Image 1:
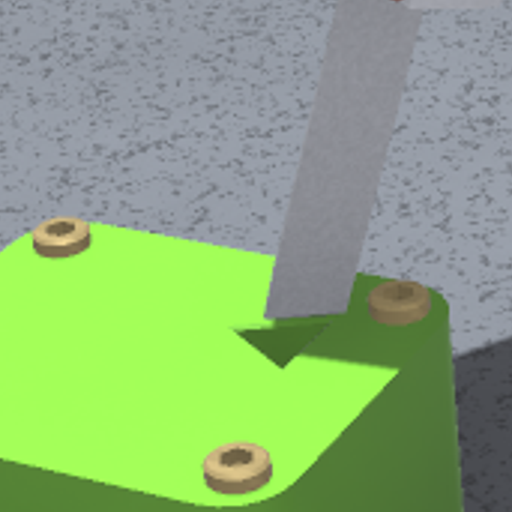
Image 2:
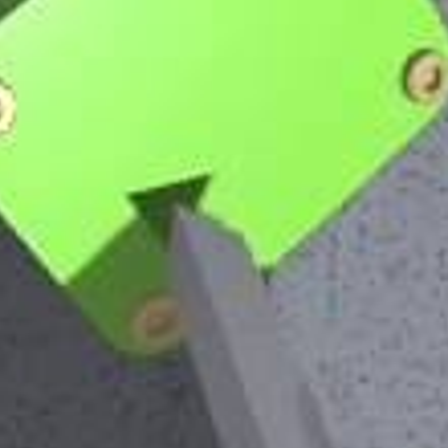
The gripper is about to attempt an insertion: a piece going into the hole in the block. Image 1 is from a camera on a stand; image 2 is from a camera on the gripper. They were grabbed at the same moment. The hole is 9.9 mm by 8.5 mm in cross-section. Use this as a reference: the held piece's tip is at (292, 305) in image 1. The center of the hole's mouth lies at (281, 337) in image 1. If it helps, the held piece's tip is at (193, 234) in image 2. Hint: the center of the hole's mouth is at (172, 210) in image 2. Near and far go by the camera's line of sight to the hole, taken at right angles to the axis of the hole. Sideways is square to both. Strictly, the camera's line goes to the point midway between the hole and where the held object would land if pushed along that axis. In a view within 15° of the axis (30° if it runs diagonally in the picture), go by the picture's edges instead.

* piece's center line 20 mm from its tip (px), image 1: (334, 136)
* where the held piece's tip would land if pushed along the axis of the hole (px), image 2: (184, 226)
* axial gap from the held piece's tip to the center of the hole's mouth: 2.2 mm
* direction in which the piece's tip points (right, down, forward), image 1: [-0.23, 0.86, 0.45]

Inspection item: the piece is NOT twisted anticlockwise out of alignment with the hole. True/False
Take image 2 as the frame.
True

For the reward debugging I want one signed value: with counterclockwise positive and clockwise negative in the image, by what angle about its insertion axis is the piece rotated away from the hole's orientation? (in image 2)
-36°
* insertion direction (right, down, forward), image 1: [0.06, 0.90, 0.43]
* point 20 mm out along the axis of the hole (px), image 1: (263, 160)

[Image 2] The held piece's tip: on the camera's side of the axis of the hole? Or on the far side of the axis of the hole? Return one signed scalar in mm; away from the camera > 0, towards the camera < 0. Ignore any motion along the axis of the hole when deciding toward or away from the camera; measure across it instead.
2.6

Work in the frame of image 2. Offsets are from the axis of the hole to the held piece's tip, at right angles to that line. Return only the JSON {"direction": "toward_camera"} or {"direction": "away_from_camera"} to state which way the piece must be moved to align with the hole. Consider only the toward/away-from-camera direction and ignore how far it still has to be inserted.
{"direction": "toward_camera"}
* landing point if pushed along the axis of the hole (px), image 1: (294, 324)

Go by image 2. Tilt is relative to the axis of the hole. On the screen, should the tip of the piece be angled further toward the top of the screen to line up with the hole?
No
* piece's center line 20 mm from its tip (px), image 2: (241, 362)
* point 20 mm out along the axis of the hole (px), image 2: (257, 286)

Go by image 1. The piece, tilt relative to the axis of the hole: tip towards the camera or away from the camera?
away

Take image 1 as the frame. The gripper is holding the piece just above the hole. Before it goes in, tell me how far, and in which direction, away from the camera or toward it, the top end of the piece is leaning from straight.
4 degrees, toward the camera

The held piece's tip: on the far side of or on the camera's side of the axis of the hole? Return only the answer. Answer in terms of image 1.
far side

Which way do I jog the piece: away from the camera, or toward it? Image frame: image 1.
toward
